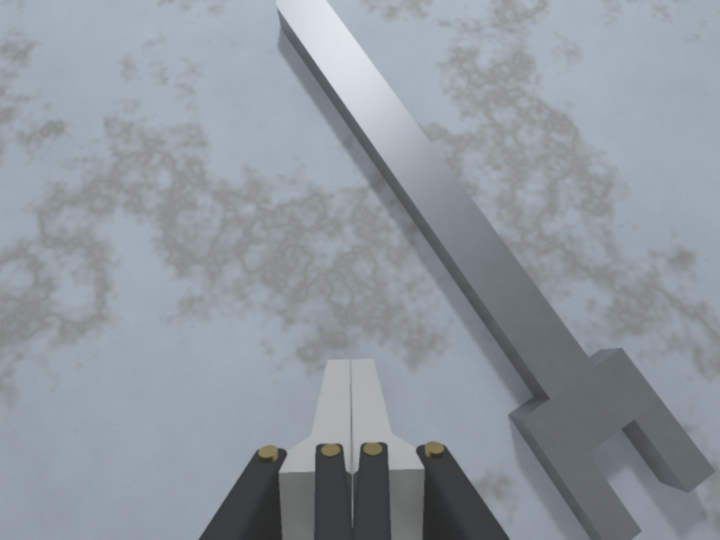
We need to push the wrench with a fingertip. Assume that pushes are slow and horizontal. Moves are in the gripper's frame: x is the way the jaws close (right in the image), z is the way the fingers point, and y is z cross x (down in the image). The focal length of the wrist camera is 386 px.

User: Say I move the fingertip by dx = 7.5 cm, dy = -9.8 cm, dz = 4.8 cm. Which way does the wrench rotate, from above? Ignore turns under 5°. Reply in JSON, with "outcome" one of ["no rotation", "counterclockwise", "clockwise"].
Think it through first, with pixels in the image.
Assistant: The push goes from (351, 386) to (507, 140).
In the image, it goes mostly up.
The center of mass is at (460, 237).
The push's line passes left of the center of mass.
Pushing up, left of the center of mass, turns it clockwise.
Answer: {"outcome": "clockwise"}
